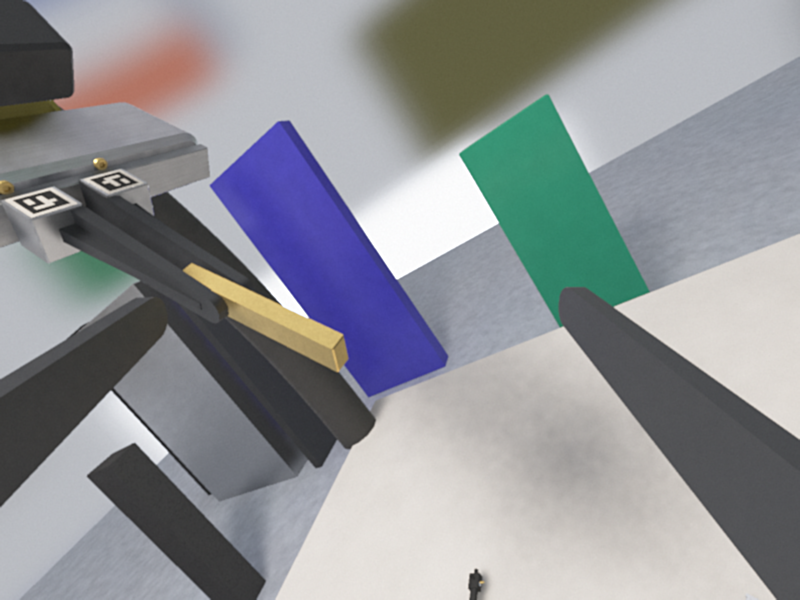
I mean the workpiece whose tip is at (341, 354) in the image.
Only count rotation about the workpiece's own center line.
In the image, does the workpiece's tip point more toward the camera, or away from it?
Toward
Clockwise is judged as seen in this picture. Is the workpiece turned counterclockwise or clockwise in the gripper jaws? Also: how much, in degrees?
14° counterclockwise
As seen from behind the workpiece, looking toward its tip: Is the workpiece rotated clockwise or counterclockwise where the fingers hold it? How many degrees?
14° clockwise
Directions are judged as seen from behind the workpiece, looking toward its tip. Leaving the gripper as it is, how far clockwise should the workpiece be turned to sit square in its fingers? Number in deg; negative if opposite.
-14
